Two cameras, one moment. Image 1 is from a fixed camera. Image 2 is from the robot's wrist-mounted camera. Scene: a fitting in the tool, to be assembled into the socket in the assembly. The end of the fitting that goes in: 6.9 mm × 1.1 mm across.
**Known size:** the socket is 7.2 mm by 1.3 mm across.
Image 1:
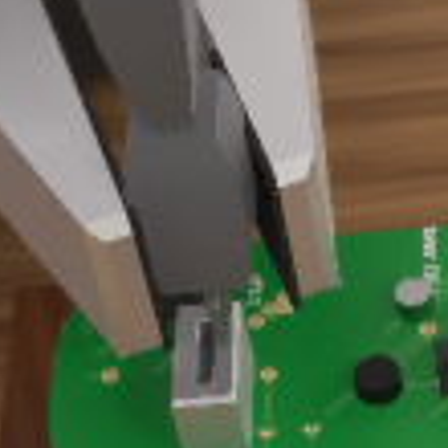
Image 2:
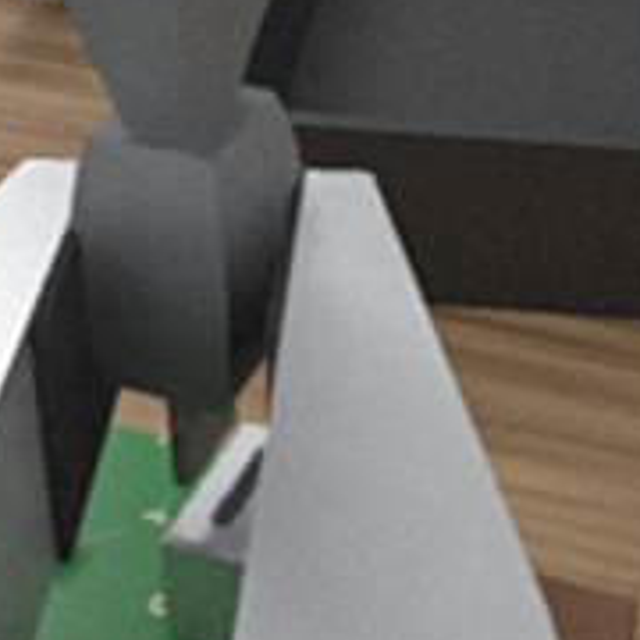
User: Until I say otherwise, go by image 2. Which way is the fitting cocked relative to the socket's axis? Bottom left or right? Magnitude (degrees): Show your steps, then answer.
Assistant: Bottom at (206, 450)
20 mm back along its center line: (187, 169)
If it were straight, that would be at (192, 163)
The difference has a component of 5.4 px left
At about 19.43 px/mm, that's 5.4 / 19.43 = 0.3 mm
Its upper end leans asin(0.3 / 20) = 1° that way, so its bottom points right
Final answer: 1° right
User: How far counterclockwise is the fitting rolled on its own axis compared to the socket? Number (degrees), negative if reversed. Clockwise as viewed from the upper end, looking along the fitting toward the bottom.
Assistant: -1
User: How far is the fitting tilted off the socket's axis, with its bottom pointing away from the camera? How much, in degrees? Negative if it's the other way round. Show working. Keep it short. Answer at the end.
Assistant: If it were straight, the fitting would be seen about 49° from end-on
It's seen about 47° from end-on
Its upper end leans 49 - 47 = 2° closer to the camera, so its bottom points farther from the camera
Final answer: 2
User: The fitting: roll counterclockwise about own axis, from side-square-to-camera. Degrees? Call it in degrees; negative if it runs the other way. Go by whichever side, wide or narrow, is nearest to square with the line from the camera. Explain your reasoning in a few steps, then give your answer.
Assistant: Across its bottom, its midline runs from (197, 448) to (214, 453)
Square to the camera, that would run from (196, 451) to (215, 450)
So it's rolled about 29° clockwise
Final answer: -29
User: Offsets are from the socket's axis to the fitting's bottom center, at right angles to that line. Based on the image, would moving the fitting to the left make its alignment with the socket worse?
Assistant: Yes
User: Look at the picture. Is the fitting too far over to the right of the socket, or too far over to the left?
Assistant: left
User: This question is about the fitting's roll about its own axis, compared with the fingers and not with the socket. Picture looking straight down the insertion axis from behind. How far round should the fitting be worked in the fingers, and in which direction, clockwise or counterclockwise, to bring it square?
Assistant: 19° counterclockwise
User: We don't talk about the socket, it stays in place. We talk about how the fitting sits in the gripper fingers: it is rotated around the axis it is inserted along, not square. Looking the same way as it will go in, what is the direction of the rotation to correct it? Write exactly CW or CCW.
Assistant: CCW
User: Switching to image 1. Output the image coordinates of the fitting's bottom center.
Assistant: (224, 319)
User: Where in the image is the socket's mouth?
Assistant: (205, 350)
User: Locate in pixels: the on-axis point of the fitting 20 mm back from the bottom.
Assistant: (181, 138)
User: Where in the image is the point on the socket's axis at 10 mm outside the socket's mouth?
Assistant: (184, 268)
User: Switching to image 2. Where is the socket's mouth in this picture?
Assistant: (244, 484)
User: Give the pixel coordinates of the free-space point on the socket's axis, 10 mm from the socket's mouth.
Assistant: (240, 354)
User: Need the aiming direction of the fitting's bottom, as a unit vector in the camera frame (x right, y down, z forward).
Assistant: [-0.06, 0.84, 0.55]
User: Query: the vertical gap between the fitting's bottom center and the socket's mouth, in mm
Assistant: 2.7
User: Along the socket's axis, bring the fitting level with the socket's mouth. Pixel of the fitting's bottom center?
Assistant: (207, 484)
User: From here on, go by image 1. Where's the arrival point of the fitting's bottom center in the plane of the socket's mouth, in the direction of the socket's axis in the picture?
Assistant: (229, 341)
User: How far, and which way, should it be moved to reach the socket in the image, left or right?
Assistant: 2.2 mm left
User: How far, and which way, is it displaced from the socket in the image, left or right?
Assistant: 2.2 mm right
